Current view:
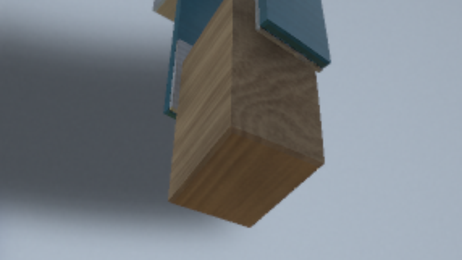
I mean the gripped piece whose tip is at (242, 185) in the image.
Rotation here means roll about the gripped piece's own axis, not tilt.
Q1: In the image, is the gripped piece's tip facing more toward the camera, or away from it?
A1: toward
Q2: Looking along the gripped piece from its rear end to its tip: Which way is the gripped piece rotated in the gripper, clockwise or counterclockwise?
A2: clockwise
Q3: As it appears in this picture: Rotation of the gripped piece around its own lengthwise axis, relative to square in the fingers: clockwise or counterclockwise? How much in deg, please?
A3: 10° counterclockwise
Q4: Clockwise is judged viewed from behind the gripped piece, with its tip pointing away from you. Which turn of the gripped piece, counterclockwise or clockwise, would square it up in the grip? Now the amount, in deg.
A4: 10° counterclockwise
